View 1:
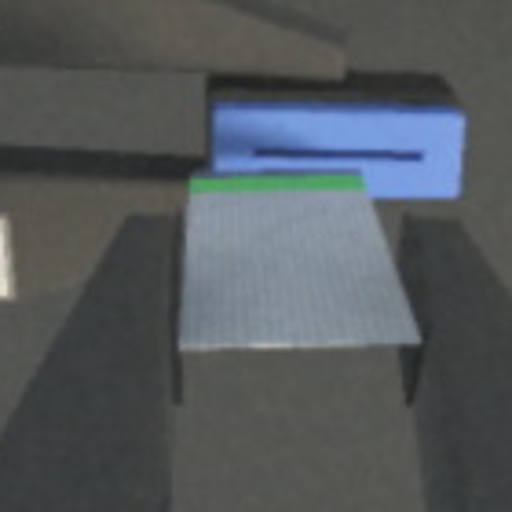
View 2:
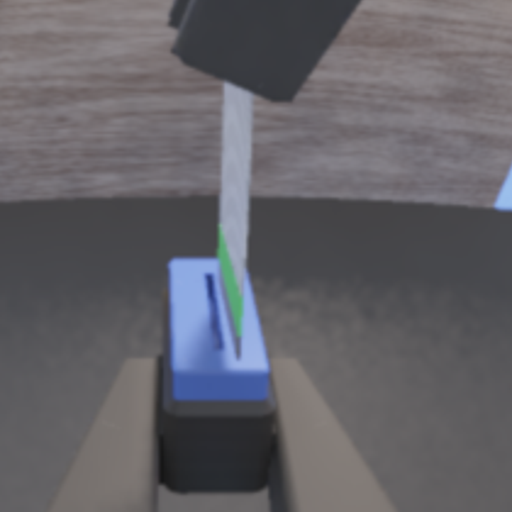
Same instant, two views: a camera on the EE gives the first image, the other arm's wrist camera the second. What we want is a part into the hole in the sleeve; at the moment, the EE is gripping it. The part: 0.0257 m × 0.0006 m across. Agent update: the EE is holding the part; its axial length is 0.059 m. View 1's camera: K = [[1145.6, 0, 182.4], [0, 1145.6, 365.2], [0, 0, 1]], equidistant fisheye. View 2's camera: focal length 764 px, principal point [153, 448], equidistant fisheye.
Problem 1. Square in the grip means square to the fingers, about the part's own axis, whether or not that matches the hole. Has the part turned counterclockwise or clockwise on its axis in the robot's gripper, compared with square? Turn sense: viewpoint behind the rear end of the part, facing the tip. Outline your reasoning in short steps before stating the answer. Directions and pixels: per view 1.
Across its tip, its midline runs from [195, 172] to [355, 169]
Square in the fingers, that would run from [194, 170] to [355, 171]
So it's rolled about 2° counterclockwise
Final answer: Counterclockwise
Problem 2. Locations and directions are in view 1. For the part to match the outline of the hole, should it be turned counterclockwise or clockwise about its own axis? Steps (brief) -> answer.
Across its tip, its midline runs from [195, 172] to [355, 169]
Matched to the hole, that would run from [194, 170] to [355, 171]
So it's rolled about 2° counterclockwise
Final answer: Clockwise
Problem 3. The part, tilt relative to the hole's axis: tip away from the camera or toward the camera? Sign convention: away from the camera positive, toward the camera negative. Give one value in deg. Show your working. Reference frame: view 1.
If it were straight, the part would be seen about 18° from end-on
It's seen about 18° from end-on
Its rear end leans 18 - 18 = 0°
Final answer: 0
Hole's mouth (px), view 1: [339, 154]
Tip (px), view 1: [275, 170]
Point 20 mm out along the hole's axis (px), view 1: [352, 197]
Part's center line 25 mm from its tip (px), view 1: [284, 229]
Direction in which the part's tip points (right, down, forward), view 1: [0.03, -0.47, 0.88]
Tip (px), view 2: [228, 316]
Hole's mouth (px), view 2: [213, 307]
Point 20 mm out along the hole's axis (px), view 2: [217, 193]
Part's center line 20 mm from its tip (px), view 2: [233, 192]
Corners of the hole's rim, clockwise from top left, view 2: [204, 273], [213, 273], [224, 349], [214, 349]
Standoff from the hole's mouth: 3.8 mm
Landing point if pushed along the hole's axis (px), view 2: [227, 338]
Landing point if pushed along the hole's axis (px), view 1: [274, 162]
